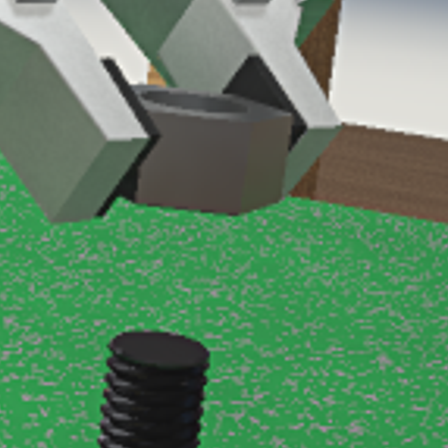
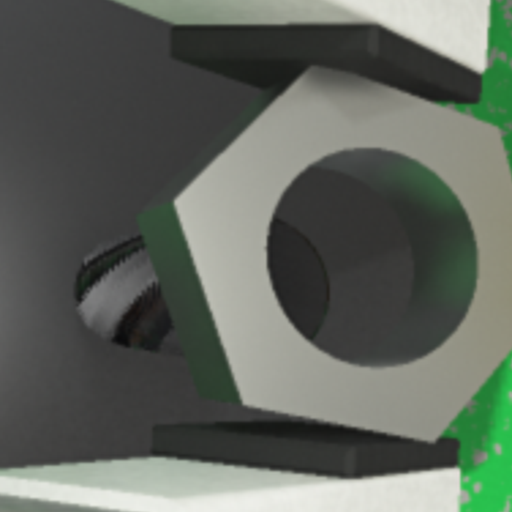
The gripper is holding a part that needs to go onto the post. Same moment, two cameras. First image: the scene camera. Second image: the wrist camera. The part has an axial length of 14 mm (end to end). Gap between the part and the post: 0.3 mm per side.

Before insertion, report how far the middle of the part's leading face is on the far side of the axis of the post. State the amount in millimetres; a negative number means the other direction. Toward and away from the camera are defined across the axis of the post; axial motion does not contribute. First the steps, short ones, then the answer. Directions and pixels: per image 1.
Image 1: leading end at x=182, y=192, post at x=159, y=345
Image 2: leading end at x=320, y=266, post at x=254, y=290
Let g be the gap along the axis, d the offset away from image 1's camera, and s the offset to the right in image 1
s ≈ 0.6 mm
In image 1 it looks 23.0 mm out along the axis: 0.95 g + 0.31 d = 23.0
In image 2 it looks -1.9 mm across the axis (down is positive): -0.77 d - 0.64 s = -1.9
Solving: g = 23.6 mm, d = 2.0 mm
=> 2.0
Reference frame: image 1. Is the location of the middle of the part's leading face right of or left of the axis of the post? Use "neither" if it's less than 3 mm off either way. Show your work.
Leading end at x=182, y=192, post at x=159, y=345
Gap along the axis ≈ 23.6 mm
Pushed straight on, it lands at x=164, y=342
Its miss has a component of 4.2 px right
Scale that way ≈ 6.59 px/mm
Offset = 4.2 / 6.59 = 0.6 mm
=> neither
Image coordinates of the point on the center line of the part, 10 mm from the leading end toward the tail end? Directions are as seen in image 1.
x=191, y=126
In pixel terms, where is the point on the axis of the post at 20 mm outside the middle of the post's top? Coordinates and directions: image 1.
x=174, y=217
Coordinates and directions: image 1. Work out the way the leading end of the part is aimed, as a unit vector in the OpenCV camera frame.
[-0.13, 0.96, 0.24]
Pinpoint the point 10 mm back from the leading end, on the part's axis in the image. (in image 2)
x=361, y=260
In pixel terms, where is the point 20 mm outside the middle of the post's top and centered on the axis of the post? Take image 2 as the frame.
x=317, y=289
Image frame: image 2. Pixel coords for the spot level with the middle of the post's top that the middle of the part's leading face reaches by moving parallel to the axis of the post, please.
x=245, y=271
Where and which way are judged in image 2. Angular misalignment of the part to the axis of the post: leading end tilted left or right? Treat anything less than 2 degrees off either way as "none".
none
